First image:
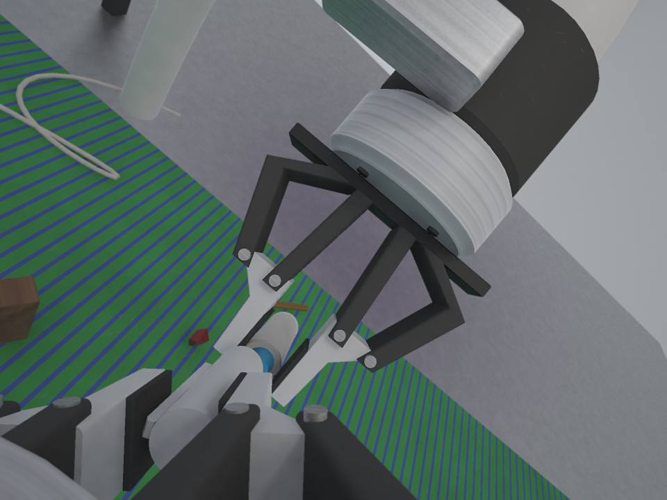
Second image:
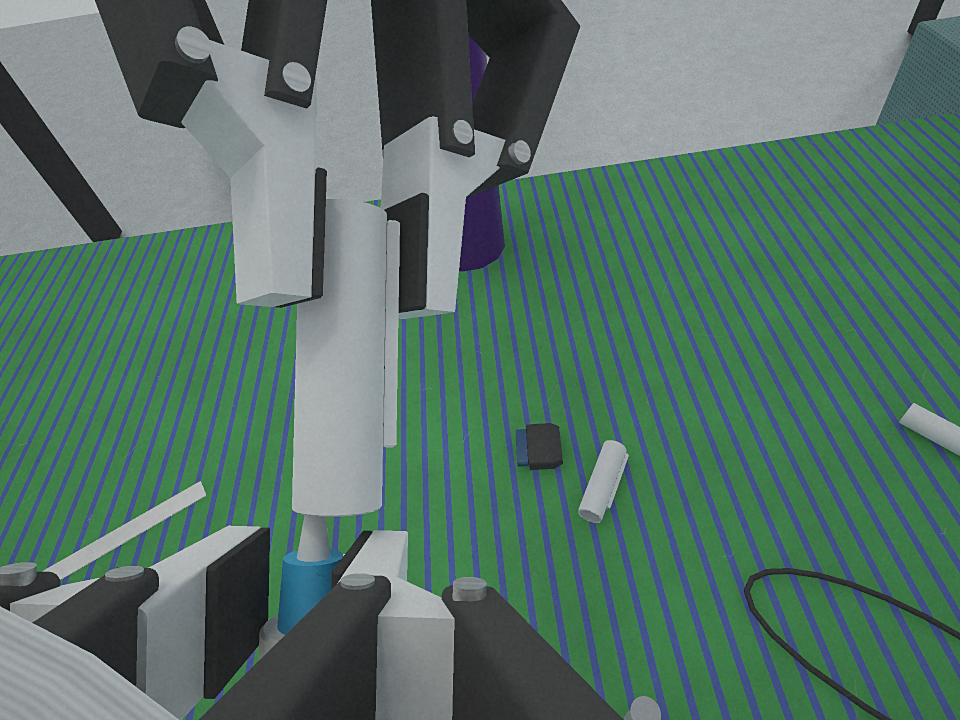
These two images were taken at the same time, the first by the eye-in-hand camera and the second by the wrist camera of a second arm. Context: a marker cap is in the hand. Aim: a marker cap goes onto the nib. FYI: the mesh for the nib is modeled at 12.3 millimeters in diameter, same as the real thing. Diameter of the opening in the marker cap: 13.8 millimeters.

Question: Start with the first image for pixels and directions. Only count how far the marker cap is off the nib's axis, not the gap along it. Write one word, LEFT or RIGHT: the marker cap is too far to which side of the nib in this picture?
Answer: LEFT
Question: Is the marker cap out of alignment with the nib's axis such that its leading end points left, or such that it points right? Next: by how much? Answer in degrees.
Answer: 0 degrees
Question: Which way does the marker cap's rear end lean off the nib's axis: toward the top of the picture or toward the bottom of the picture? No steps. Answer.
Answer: Down
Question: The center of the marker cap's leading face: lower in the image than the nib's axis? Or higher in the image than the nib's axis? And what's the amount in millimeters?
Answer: 3.5 mm higher
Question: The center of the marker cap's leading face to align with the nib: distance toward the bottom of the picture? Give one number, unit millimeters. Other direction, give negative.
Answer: 3.5
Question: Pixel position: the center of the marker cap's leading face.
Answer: (240, 368)
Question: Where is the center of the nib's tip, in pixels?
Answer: (249, 376)
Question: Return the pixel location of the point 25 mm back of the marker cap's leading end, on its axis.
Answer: (222, 393)
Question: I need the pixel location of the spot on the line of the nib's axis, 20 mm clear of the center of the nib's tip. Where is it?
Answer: (236, 395)
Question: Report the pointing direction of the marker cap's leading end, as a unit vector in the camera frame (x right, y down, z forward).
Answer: [0.00, -0.02, 1.00]
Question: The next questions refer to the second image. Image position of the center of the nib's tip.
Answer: (315, 512)
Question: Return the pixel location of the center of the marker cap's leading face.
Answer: (337, 507)
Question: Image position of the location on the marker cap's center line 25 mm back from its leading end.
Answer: (340, 375)
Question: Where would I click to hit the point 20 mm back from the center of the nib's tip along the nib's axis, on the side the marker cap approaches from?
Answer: (318, 406)
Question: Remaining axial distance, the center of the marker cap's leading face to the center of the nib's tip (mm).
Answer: 1.1 mm
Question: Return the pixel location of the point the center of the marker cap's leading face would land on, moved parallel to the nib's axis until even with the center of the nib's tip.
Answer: (337, 514)
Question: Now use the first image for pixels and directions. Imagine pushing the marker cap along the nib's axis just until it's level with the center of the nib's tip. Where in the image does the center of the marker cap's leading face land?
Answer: (241, 367)
